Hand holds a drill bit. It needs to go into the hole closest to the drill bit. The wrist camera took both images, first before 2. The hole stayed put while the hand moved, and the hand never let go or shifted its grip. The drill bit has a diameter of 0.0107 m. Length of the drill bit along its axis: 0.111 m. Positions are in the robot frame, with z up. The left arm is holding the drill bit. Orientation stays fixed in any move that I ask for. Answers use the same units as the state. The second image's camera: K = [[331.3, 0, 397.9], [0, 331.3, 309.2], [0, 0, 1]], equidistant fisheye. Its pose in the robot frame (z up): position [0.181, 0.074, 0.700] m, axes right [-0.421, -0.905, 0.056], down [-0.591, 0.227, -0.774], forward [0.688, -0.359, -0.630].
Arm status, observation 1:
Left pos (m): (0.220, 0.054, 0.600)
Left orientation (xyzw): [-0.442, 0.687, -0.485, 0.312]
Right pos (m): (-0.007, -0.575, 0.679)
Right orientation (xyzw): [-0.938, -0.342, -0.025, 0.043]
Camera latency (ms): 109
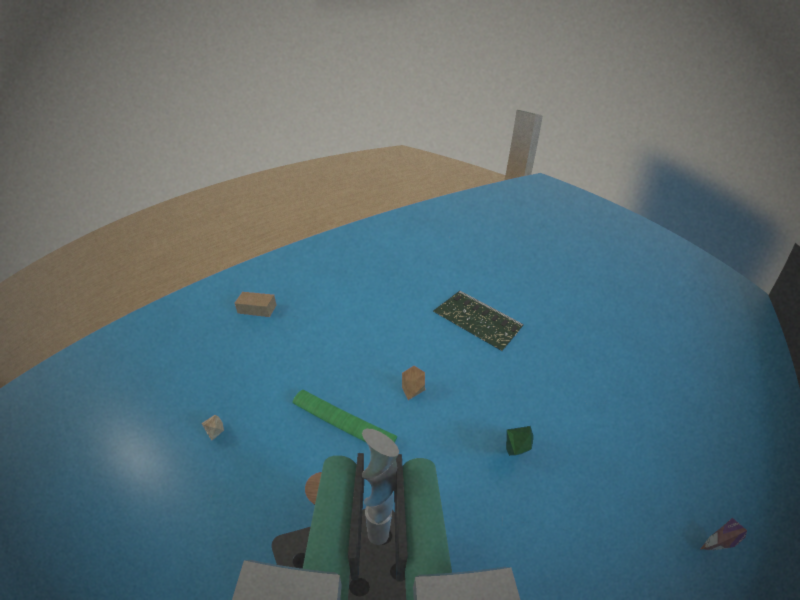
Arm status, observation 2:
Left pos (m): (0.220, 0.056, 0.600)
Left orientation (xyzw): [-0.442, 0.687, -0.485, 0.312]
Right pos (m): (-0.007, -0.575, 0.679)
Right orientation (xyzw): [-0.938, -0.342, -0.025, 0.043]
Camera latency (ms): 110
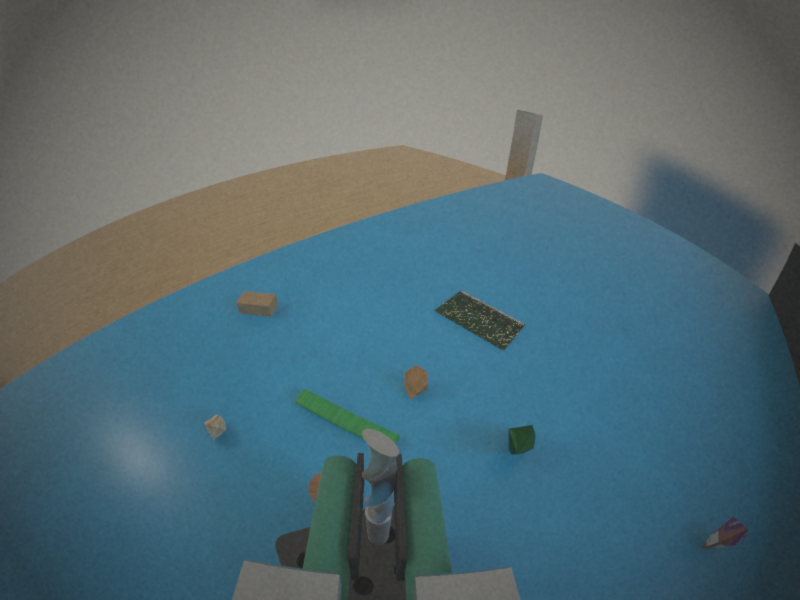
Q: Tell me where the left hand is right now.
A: (0.220, 0.056, 0.600)
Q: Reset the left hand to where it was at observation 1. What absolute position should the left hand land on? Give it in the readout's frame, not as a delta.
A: (0.220, 0.054, 0.600)
